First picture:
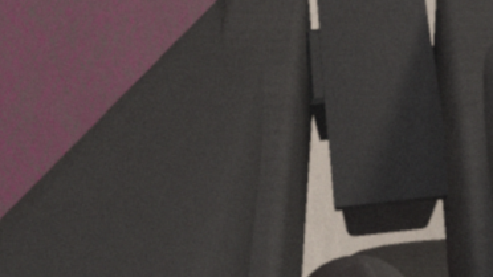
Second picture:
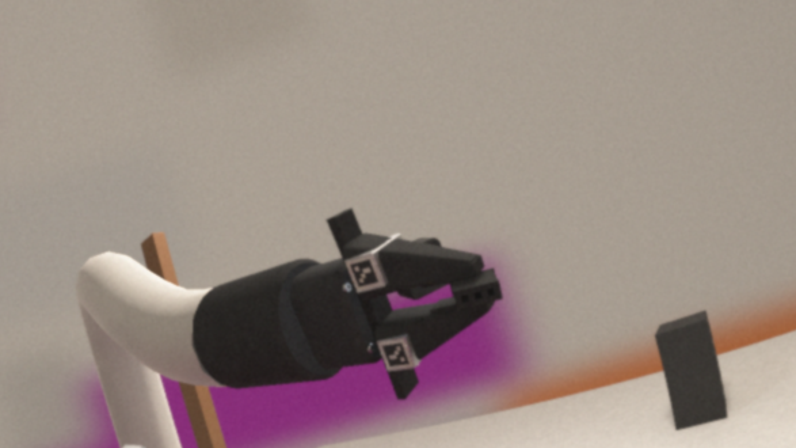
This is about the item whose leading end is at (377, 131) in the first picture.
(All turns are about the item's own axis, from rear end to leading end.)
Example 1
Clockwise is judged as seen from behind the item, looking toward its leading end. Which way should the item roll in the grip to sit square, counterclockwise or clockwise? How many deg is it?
6° clockwise
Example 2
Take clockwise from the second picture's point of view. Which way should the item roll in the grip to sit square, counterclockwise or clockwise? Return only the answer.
counterclockwise
